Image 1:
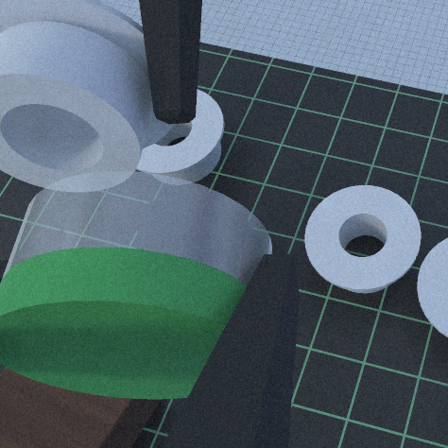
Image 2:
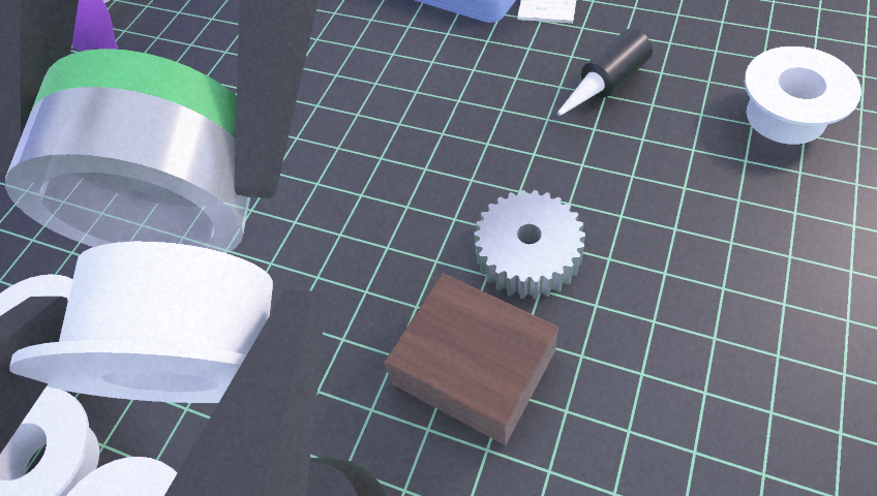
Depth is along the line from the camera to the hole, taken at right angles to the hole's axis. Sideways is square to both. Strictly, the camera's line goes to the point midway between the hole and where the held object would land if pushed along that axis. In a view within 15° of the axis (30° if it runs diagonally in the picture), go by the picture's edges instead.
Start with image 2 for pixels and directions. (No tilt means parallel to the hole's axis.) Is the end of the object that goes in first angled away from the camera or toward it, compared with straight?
toward

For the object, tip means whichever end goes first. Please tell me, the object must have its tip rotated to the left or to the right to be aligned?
To the right.

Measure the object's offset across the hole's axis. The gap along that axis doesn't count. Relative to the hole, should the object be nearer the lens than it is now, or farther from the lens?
Farther

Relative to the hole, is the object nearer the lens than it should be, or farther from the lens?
Nearer

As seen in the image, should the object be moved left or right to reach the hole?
Left

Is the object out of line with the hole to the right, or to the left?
right

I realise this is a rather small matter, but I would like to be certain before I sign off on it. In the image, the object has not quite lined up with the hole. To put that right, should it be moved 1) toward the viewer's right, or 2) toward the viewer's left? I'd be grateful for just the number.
2
